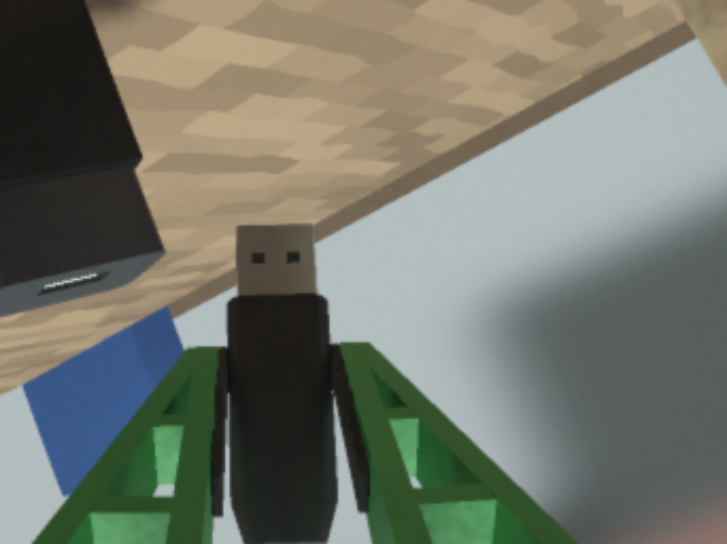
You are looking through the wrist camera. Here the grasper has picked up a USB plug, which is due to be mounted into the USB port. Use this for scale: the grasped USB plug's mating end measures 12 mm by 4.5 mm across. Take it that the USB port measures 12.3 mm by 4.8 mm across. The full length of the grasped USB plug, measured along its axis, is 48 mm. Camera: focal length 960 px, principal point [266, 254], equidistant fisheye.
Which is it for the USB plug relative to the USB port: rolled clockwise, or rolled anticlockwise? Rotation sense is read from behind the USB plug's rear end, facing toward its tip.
anticlockwise

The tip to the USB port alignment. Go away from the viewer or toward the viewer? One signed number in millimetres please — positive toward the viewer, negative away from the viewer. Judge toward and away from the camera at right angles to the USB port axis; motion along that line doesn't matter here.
-6

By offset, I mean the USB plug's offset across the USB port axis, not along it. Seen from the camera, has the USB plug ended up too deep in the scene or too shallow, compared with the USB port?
Too shallow

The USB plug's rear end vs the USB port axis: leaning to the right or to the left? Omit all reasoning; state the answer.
left

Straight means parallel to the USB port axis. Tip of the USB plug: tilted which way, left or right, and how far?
20° to the right

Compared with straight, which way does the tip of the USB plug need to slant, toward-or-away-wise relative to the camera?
Toward the camera

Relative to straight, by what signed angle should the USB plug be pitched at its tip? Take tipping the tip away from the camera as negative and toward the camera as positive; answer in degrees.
+12°

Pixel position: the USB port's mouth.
[74, 283]

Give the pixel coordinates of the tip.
[274, 229]

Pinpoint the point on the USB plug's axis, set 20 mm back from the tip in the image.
[278, 353]

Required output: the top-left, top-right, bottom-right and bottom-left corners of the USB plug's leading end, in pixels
[235, 224], [313, 222], [312, 234], [236, 236]

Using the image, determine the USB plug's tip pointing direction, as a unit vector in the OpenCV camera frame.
[-0.03, -0.92, 0.39]

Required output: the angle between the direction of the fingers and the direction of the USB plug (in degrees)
51

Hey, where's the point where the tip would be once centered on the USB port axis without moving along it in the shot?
[84, 310]

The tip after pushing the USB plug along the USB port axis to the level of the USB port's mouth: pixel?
[263, 202]

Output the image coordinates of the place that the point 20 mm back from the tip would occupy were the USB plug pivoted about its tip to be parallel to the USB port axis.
[323, 349]

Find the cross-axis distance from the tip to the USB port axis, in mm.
33
